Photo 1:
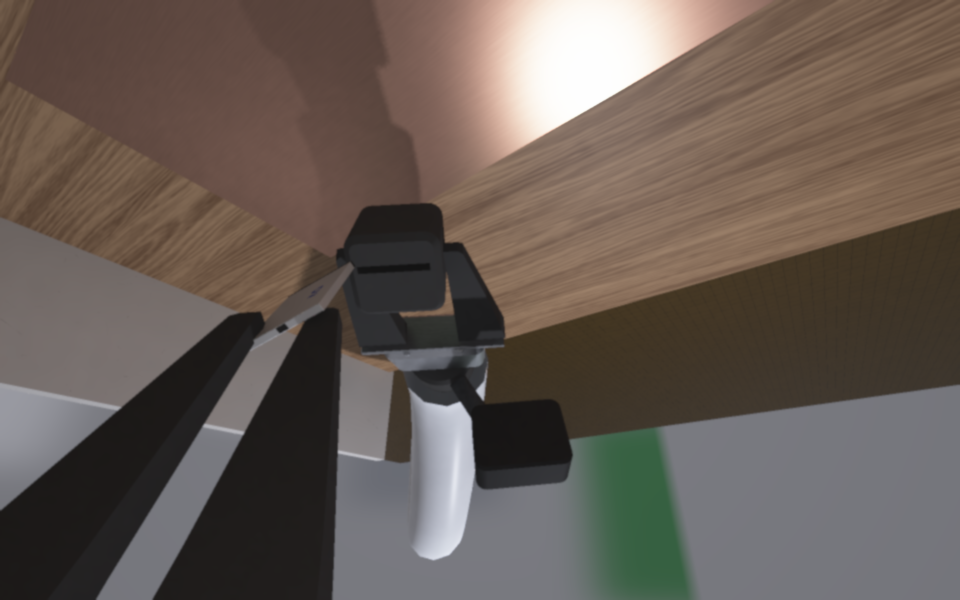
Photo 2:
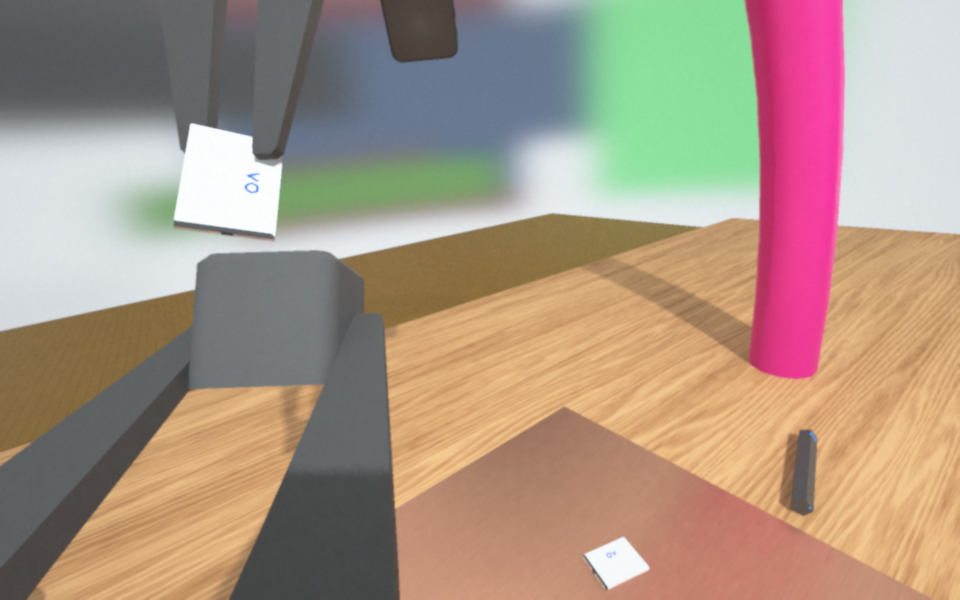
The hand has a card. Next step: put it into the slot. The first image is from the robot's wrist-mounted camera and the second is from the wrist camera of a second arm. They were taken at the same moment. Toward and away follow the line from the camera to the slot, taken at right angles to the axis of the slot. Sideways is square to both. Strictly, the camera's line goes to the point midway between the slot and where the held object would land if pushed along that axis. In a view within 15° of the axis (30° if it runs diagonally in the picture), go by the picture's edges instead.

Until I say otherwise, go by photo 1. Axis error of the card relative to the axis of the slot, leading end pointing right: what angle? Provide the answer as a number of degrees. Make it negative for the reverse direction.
+5
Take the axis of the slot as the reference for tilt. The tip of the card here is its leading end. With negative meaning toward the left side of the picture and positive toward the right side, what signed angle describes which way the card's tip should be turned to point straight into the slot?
-5°
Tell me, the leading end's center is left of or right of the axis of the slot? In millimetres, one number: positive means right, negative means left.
-19.5
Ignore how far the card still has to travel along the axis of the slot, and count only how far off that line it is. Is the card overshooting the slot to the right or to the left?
left
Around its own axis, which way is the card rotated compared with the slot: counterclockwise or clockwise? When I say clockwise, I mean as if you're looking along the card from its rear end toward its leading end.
counterclockwise
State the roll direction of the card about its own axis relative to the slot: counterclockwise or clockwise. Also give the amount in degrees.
27° counterclockwise
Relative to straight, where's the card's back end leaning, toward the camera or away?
It's leaning toward the camera.
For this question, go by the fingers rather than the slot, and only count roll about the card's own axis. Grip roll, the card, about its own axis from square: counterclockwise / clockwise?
counterclockwise
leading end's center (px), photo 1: (321, 281)
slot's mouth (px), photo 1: (393, 268)
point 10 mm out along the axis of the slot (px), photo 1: (389, 283)
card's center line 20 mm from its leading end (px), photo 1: (299, 308)
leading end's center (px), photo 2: (226, 234)
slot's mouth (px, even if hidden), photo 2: (296, 268)
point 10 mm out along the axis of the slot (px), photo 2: (297, 232)
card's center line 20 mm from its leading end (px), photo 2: (234, 171)
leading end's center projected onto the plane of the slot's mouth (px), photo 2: (223, 272)
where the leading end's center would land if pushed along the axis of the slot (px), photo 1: (330, 264)
